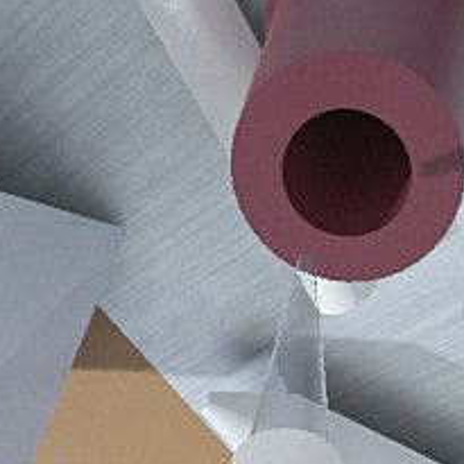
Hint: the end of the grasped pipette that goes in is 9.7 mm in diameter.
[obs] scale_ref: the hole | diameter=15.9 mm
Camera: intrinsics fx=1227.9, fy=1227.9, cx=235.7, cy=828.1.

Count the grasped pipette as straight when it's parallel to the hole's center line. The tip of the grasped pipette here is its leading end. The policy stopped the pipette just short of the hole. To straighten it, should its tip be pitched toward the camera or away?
Its tip should be pitched away from the camera.

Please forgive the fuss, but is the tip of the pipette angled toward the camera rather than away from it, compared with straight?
Yes

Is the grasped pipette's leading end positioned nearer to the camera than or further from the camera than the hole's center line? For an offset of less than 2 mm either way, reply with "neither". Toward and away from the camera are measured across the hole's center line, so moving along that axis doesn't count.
Further

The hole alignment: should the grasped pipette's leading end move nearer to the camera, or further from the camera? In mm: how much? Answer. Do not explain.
6.2 mm nearer

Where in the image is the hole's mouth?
[346, 175]

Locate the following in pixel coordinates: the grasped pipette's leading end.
[306, 259]

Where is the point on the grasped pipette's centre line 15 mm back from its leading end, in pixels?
[298, 345]

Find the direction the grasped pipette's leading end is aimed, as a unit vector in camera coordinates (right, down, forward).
[0.09, -0.88, 0.47]

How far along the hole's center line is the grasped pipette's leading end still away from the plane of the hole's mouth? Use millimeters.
8.9 mm

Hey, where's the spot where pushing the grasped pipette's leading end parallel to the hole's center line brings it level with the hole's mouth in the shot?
[317, 217]

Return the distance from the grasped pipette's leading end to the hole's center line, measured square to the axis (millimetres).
6.5
